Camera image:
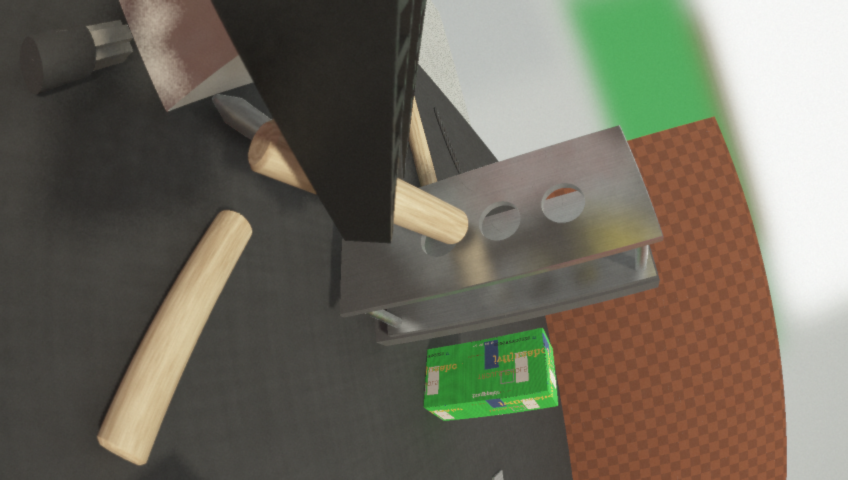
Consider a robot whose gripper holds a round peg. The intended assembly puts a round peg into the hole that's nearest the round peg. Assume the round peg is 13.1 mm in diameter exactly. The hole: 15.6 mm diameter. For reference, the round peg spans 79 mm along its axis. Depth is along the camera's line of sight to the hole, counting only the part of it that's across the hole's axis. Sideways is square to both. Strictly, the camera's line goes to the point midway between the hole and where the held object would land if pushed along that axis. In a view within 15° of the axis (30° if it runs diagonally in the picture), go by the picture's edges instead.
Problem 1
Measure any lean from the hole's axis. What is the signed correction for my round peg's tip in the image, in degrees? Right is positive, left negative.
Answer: -14.4°

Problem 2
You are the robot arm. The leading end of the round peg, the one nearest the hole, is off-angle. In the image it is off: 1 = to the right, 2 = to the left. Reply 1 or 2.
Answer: 1

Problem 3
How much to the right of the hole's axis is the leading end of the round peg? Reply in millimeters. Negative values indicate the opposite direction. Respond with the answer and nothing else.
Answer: 6.5

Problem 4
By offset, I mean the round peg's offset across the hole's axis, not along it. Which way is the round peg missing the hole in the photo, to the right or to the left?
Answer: It's missing it to the right.
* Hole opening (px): (439, 237)
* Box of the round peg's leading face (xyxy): [442, 212, 466, 241]
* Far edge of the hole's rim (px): (428, 225)
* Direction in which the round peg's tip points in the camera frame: [0.62, 0.22, 0.75]
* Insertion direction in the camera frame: [0.44, 0.40, 0.80]
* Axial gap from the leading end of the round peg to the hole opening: 3.3 mm
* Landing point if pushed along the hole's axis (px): (457, 230)
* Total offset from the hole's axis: 7.5 mm
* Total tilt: 14.4°
